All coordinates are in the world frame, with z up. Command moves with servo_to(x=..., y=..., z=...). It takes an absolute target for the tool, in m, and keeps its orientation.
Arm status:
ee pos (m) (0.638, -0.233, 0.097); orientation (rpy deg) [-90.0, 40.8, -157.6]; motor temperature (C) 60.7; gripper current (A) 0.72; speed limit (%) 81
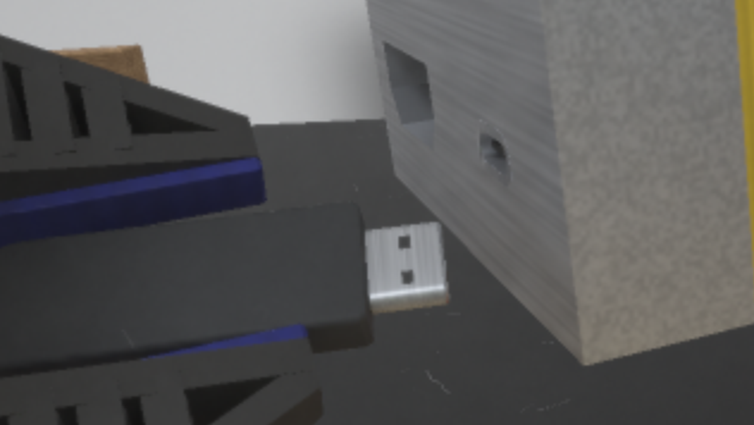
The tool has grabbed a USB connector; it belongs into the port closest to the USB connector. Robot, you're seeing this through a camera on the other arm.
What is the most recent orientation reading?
[-90.0, 40.8, -157.6]

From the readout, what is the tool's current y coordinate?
-0.233
